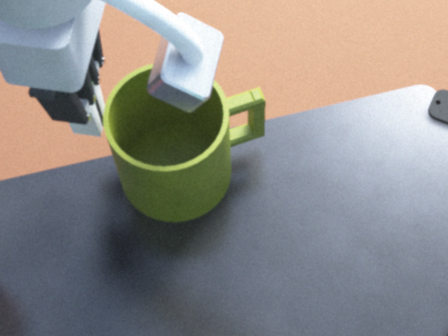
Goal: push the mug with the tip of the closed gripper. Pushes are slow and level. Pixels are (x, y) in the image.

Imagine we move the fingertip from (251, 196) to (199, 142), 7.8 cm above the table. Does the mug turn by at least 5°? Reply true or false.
false
